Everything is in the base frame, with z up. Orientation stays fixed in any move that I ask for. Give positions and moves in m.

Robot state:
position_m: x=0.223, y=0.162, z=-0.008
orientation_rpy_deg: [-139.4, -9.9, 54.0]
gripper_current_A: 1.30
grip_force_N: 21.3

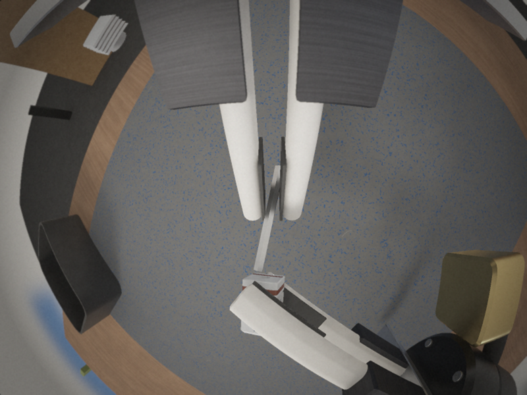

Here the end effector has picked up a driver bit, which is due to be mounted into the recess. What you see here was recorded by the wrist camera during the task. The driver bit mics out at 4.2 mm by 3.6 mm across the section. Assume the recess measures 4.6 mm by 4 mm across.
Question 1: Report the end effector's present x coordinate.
0.223 m
